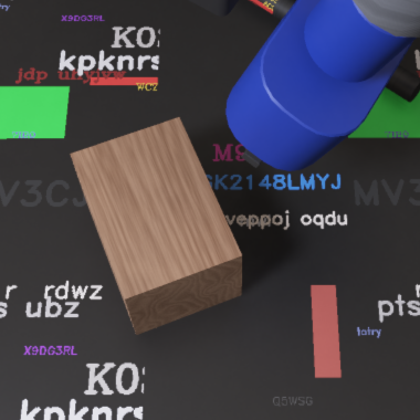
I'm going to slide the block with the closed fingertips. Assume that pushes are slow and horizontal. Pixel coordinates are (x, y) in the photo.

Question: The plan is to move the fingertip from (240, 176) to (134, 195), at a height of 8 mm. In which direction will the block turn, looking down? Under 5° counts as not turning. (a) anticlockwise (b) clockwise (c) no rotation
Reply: a

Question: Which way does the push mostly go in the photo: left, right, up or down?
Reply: left
